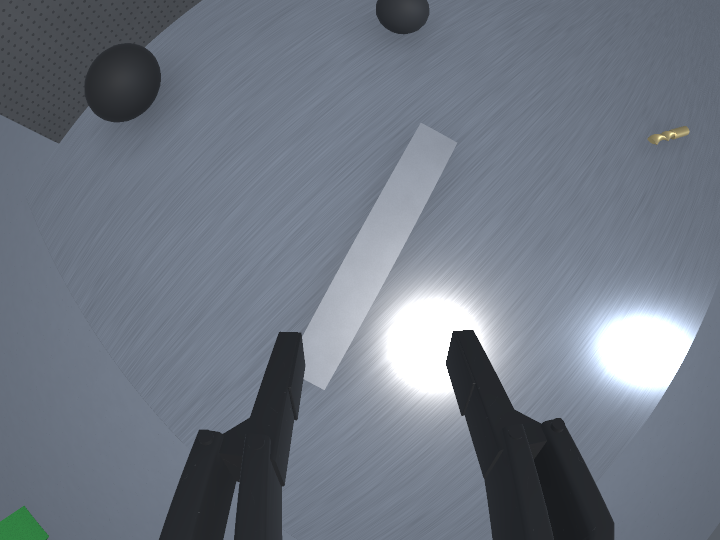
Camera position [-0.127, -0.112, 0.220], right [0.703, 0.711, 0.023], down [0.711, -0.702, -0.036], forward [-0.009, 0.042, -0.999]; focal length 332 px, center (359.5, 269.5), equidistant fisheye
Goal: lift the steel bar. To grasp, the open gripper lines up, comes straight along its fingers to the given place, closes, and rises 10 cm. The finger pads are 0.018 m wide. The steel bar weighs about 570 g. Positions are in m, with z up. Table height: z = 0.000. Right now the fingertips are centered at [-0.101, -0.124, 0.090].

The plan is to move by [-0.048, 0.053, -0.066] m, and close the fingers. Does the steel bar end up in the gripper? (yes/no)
no

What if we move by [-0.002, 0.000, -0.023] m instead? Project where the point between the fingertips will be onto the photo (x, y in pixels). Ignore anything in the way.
[370, 336]

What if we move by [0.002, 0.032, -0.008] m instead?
[432, 295]

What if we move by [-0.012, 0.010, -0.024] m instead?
[370, 307]

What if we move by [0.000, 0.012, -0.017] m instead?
[393, 323]
